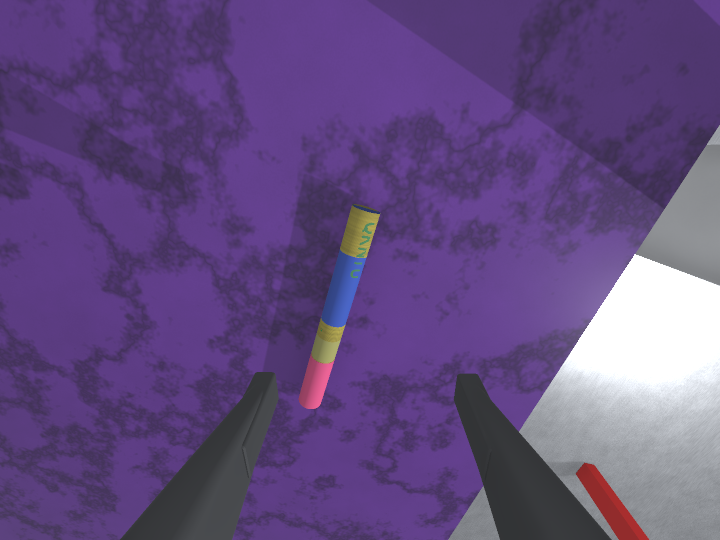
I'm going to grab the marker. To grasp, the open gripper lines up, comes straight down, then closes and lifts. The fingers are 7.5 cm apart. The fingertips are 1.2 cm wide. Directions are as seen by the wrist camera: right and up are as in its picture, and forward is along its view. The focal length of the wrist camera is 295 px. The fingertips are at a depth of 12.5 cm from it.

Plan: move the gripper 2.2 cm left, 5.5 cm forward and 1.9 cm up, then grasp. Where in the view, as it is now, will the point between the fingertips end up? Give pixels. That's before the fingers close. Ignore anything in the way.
[327, 319]

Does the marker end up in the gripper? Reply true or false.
false
